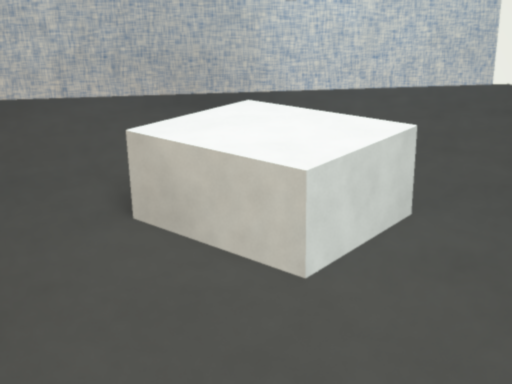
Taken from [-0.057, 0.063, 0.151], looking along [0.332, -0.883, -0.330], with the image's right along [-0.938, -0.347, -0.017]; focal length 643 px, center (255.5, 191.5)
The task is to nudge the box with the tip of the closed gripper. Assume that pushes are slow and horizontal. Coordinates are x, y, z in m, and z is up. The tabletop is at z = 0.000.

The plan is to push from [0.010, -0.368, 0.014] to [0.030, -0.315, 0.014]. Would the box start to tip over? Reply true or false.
false
